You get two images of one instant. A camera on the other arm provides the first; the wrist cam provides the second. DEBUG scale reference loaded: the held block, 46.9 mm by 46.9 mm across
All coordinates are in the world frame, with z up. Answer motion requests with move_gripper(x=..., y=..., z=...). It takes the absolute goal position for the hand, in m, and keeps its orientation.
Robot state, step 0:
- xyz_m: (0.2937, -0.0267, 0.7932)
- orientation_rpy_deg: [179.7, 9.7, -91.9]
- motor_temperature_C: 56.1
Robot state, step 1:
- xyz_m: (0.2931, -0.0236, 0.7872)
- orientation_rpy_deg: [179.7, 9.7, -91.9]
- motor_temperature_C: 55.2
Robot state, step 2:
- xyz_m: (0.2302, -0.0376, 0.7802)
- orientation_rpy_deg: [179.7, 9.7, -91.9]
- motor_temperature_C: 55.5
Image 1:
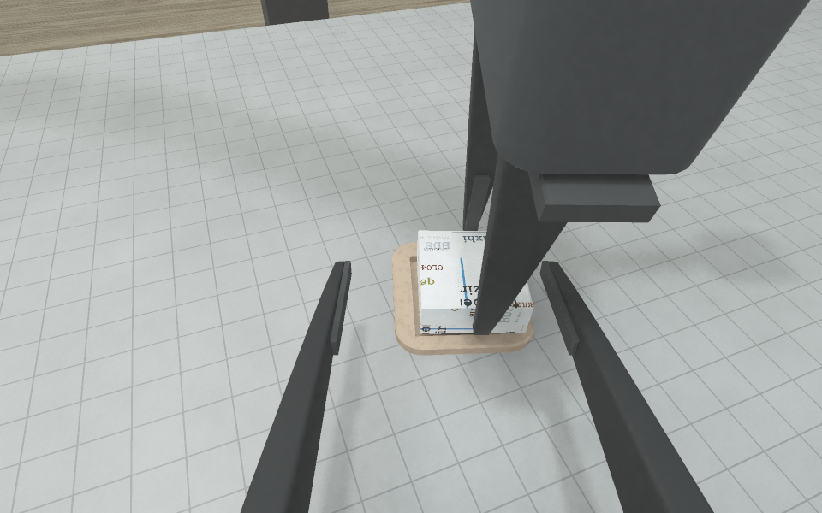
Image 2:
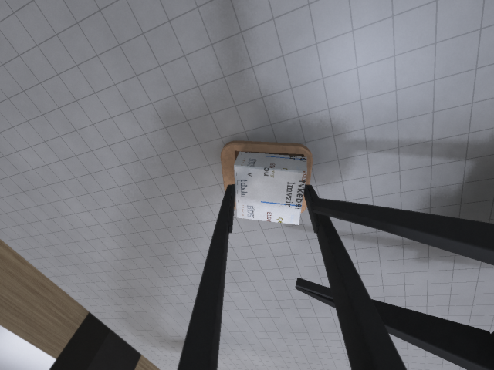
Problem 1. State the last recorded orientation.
[179.7, 9.7, -91.9]

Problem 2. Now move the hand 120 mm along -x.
move_gripper(x=0.1102, y=-0.0376, z=0.7802)

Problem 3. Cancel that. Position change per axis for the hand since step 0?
(-0.0635, -0.0109, -0.0130)
